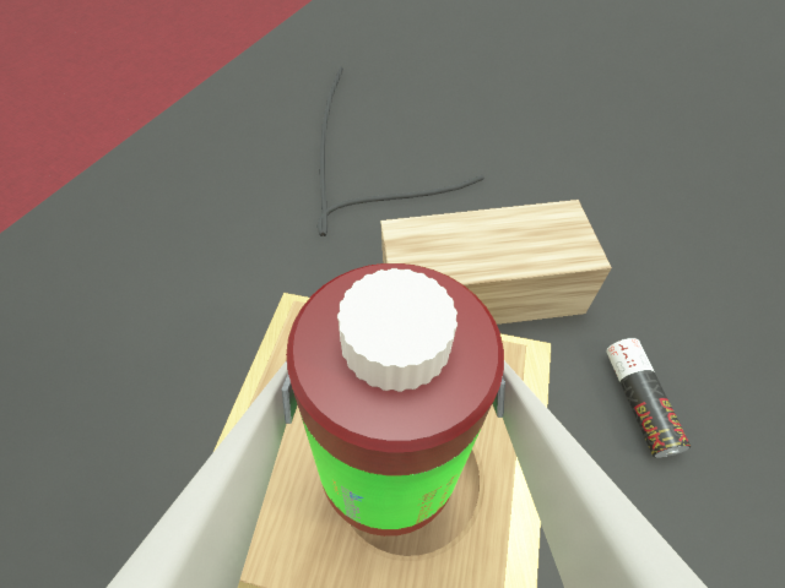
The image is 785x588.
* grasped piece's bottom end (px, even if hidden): [388, 462]
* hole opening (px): [407, 474]
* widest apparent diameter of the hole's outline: 149 px
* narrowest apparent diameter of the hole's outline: 143 px
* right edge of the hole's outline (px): [479, 474]
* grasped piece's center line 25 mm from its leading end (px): [389, 441]
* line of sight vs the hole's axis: 14°
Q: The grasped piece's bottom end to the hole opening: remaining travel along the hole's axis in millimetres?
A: Hard to tell when looking along the axis: about 6 to 29 mm. A look from the side would help.
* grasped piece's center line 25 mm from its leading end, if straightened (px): [386, 443]
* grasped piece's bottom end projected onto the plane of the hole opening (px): [389, 473]
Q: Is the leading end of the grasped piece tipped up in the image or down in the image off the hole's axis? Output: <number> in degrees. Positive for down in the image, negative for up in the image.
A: +2
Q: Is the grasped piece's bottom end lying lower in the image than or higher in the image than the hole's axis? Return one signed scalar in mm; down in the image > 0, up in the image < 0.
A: -0.6
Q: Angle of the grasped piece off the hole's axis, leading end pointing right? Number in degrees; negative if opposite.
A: -3
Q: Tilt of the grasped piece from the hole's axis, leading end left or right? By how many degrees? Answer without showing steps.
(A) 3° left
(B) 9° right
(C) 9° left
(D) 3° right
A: A
